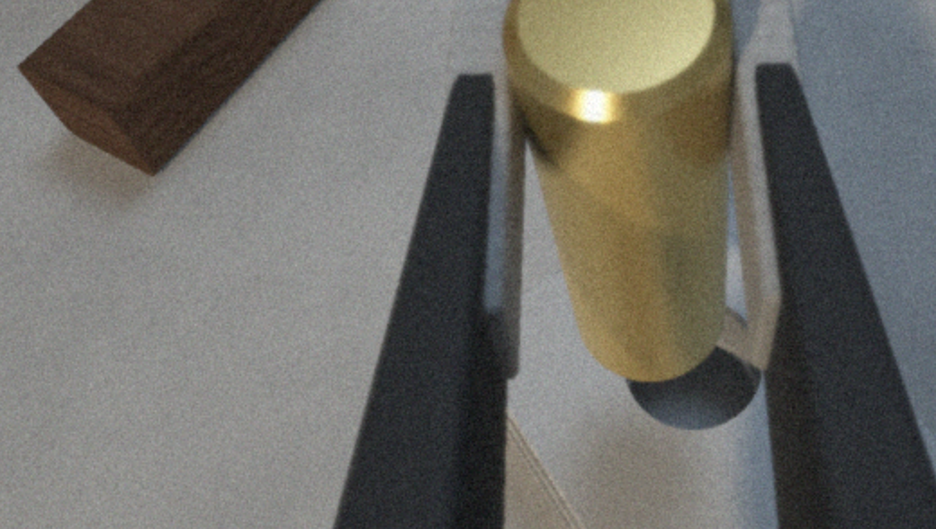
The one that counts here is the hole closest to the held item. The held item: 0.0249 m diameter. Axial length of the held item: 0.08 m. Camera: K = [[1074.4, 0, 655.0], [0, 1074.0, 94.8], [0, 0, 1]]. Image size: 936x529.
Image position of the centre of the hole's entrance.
(693, 361)
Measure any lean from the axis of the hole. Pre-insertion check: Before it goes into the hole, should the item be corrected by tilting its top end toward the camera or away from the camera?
Its top end should be tilted 2° away from the camera.
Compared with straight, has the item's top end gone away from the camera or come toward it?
Toward
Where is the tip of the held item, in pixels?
(651, 313)
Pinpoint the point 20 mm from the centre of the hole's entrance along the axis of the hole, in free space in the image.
(694, 318)
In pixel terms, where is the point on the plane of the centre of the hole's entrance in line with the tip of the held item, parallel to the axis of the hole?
(655, 389)
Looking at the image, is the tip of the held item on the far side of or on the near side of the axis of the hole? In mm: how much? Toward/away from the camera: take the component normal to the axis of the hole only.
6 mm to the near side
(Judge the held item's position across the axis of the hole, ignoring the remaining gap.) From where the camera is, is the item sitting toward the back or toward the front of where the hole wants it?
front
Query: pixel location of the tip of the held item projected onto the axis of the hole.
(695, 282)
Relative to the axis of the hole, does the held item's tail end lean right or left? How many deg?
1° left
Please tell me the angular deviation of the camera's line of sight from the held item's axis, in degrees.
23
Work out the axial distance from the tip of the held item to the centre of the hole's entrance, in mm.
35
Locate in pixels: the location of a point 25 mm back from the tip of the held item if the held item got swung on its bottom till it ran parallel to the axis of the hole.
(647, 242)
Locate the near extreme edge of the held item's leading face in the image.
(651, 373)
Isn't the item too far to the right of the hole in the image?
No
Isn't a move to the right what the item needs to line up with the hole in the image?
Yes
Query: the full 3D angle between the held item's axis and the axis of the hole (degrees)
2
